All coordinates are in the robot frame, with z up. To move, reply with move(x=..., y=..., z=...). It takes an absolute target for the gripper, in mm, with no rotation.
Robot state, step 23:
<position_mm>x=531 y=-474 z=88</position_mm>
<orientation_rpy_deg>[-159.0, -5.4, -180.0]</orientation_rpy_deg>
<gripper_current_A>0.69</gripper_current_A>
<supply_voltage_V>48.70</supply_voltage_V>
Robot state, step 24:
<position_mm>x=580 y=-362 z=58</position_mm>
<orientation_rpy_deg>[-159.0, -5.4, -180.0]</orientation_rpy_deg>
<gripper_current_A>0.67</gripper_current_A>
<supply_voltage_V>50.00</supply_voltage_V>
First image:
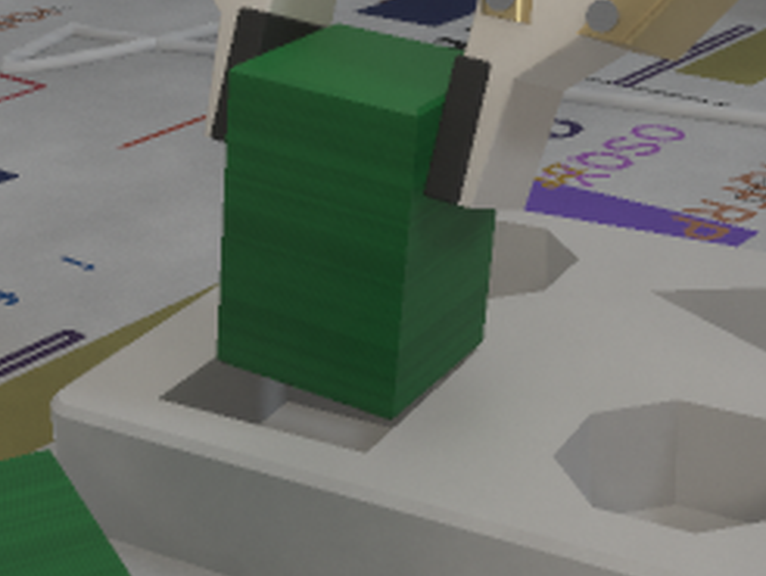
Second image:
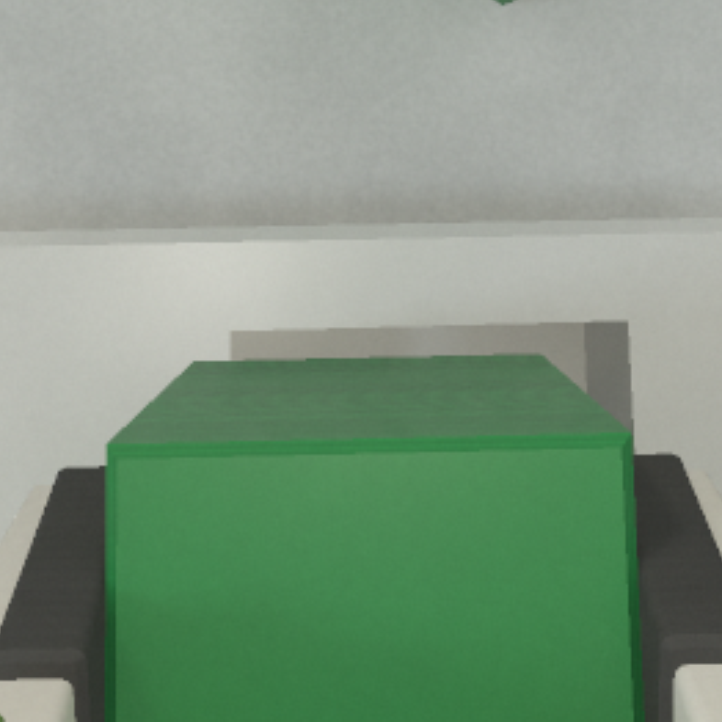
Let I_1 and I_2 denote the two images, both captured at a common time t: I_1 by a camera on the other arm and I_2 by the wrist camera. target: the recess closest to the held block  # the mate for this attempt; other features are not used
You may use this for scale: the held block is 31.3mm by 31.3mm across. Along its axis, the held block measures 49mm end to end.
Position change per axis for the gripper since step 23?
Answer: x=49 y=112 z=-30
